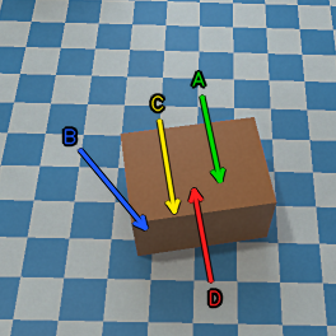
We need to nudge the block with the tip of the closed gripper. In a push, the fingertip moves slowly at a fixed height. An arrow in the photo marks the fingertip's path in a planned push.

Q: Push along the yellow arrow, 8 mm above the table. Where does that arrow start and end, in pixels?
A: From (159, 120) to (174, 211)

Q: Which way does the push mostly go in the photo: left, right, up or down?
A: down

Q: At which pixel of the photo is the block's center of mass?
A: (195, 186)

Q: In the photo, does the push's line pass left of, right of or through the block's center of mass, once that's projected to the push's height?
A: Left of it

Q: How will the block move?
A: It slides, and turns counterclockwise by about 45° (seen from above).
